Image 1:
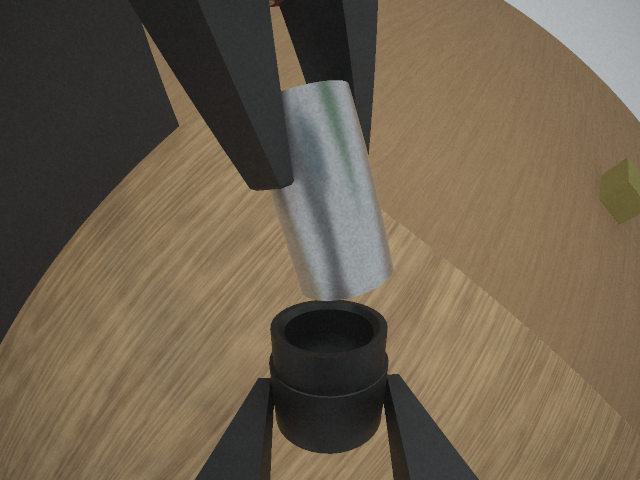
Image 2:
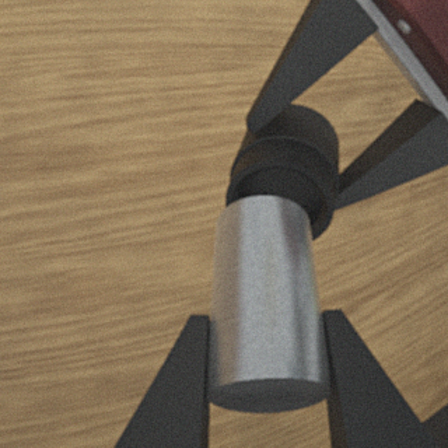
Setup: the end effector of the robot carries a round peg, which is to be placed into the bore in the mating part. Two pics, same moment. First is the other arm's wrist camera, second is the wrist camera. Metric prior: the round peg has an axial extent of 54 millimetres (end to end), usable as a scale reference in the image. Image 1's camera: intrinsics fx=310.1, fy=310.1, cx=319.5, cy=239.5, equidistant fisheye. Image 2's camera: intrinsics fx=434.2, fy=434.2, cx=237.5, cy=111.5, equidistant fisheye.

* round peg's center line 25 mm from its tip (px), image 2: (265, 298)
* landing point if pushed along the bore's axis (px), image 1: (345, 324)
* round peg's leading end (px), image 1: (346, 276)

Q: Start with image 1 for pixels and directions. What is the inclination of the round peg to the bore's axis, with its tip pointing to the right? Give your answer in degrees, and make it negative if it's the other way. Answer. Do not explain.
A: 14

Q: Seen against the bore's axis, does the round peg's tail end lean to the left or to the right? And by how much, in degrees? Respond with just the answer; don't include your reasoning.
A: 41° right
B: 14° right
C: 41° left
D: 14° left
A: D
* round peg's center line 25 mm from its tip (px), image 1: (325, 196)
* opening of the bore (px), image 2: (279, 207)
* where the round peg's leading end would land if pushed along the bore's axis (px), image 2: (270, 196)
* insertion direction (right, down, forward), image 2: [0.21, -0.42, 0.88]

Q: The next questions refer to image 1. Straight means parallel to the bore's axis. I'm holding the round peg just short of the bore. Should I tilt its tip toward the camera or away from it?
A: Toward the camera.
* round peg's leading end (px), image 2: (262, 228)

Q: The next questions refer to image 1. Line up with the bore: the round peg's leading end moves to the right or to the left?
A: left
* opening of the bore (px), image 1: (329, 323)
